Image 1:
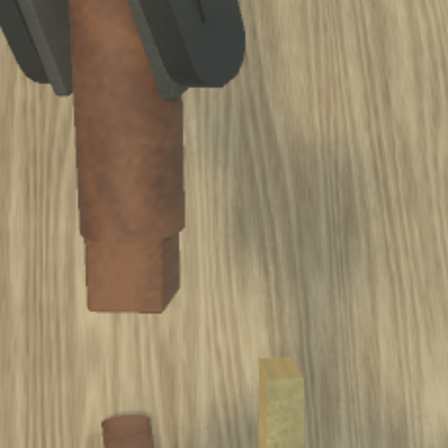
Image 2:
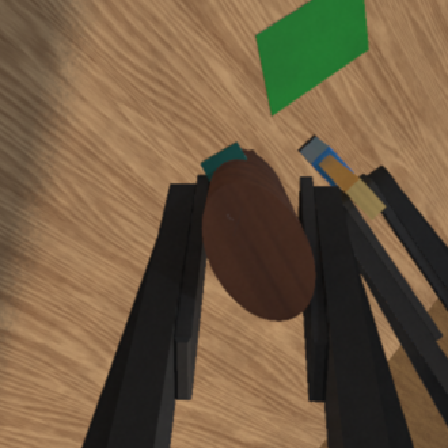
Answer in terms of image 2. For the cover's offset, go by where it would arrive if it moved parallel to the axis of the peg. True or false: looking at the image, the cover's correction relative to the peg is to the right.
True

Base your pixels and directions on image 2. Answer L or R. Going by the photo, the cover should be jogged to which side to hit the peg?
R

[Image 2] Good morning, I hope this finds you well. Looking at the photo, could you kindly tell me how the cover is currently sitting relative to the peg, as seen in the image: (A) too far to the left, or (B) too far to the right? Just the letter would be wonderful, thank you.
A

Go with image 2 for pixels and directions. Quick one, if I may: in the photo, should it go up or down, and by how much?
Down, 3.0 mm

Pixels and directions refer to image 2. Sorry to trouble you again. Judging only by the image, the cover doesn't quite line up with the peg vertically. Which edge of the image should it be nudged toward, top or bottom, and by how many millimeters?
Bottom, 3.0 mm

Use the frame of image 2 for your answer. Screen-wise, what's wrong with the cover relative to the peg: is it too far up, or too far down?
It's too far up on the screen.

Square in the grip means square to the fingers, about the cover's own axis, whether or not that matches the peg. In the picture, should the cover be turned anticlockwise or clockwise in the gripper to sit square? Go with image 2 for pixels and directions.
clockwise

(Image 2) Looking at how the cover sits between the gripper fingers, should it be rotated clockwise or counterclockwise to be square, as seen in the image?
Clockwise

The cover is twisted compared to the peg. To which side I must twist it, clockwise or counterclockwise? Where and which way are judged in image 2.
Counterclockwise

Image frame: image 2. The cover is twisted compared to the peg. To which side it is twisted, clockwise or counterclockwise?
Clockwise
